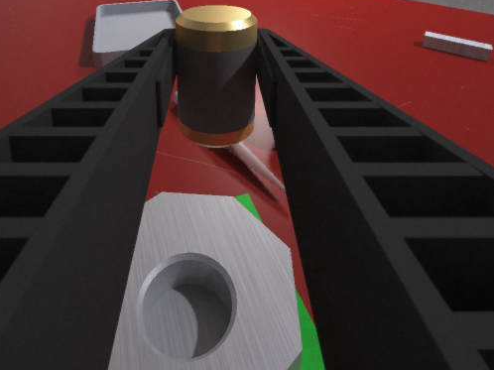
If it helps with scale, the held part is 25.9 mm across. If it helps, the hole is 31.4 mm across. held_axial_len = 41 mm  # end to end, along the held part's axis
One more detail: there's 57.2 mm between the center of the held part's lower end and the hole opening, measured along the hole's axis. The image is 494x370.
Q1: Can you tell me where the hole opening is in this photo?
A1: (187, 300)
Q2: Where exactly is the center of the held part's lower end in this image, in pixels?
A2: (216, 128)
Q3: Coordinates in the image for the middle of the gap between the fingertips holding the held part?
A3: (216, 45)
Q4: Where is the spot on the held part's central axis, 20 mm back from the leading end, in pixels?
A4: (216, 74)
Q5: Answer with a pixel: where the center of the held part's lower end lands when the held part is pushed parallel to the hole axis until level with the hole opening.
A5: (215, 246)
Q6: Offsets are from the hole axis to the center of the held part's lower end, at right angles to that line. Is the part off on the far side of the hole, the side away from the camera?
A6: Yes
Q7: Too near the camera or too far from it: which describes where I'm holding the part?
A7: Too far from it.
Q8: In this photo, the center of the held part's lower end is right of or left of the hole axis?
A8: Right
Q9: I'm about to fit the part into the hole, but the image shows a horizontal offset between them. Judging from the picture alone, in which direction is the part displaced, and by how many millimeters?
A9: Right, 11 mm.
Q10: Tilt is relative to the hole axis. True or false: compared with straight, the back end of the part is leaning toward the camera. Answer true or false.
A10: false
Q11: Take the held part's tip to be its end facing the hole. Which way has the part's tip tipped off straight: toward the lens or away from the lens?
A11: Toward the lens, by 7°.
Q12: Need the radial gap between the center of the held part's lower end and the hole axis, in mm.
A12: 22
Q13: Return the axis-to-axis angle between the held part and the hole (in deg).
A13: 7
